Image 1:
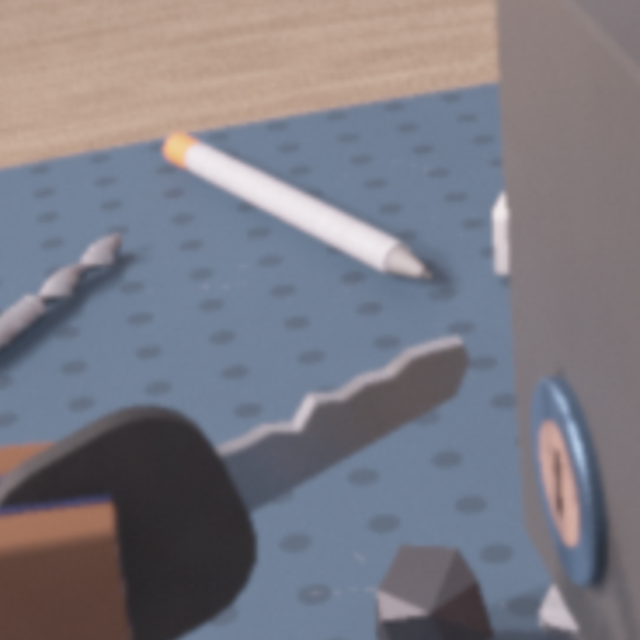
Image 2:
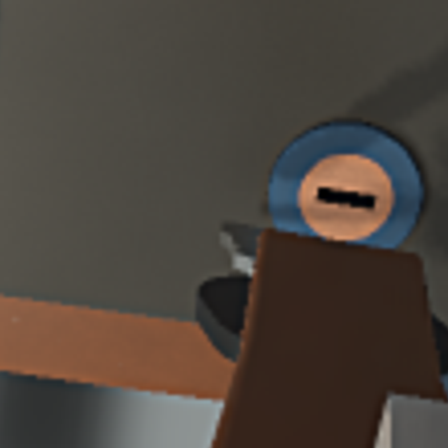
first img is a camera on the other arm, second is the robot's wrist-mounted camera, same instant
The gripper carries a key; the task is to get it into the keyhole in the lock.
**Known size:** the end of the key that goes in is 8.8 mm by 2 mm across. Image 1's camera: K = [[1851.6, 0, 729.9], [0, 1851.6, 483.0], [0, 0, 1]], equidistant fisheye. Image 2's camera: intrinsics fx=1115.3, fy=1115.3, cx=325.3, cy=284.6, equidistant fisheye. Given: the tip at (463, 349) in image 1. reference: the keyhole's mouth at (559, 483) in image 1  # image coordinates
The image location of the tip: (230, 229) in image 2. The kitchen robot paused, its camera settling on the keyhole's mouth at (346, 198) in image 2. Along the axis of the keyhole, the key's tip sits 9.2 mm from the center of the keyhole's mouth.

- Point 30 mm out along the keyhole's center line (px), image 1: (304, 535)
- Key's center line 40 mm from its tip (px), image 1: (147, 528)
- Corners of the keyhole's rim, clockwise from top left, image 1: (554, 443), (560, 454), (564, 523), (557, 511)
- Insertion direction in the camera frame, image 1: [0.93, -0.19, 0.31]
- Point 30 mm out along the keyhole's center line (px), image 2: (359, 284)
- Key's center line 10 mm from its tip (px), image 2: (248, 246)
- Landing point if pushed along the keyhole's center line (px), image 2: (232, 205)
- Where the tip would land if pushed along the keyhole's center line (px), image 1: (542, 334)
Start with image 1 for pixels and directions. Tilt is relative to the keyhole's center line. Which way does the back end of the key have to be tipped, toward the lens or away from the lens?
Away from the lens
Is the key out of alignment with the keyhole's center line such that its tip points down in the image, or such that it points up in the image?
Up
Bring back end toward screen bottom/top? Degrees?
Toward screen top, 18.4°
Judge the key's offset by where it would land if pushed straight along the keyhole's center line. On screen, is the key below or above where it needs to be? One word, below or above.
above
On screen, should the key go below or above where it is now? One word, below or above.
below
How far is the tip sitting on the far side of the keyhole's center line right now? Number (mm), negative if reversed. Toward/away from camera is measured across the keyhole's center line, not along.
-6
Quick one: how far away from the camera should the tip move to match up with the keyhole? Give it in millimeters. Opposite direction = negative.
6
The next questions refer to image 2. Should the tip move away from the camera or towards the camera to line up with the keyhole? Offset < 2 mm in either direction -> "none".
none
